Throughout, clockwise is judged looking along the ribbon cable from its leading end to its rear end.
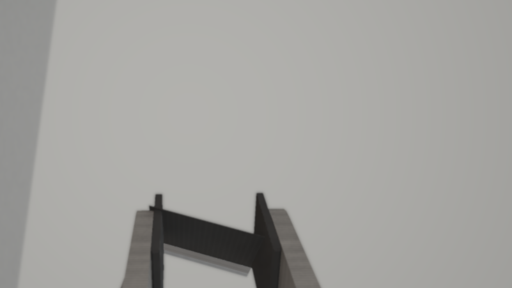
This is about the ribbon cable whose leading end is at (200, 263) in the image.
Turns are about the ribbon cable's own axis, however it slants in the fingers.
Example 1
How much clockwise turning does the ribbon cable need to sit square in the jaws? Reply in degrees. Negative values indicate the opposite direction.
17
